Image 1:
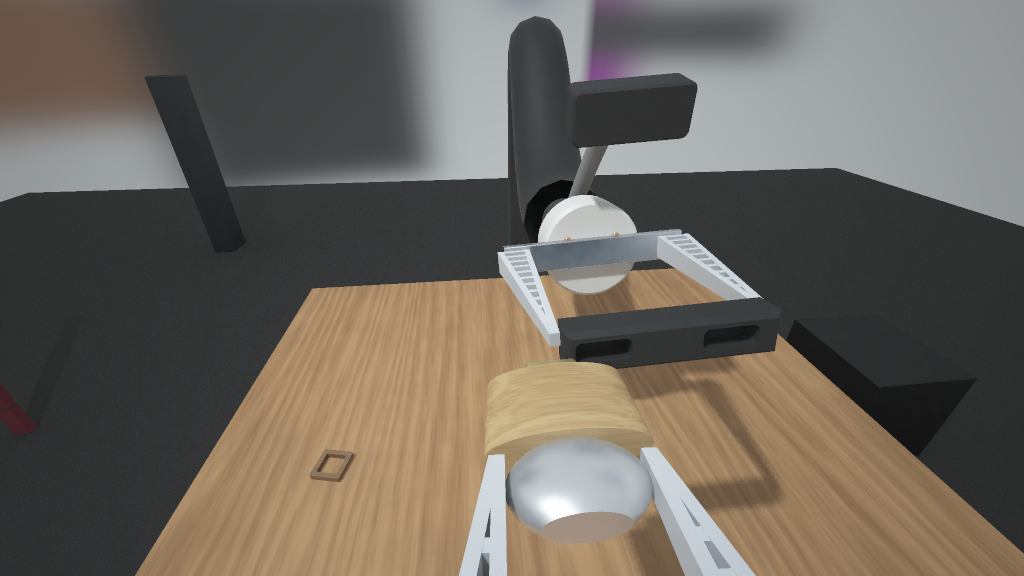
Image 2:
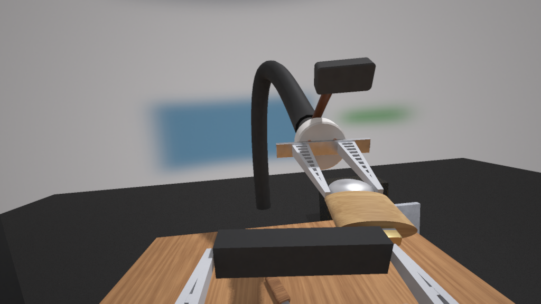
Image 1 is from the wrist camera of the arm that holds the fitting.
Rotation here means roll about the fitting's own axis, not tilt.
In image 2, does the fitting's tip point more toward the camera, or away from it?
Toward
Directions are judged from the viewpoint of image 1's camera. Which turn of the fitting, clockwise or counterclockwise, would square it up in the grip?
Clockwise
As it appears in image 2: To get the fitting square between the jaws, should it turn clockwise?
No
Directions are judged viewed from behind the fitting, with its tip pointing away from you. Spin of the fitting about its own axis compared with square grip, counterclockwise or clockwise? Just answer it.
Counterclockwise
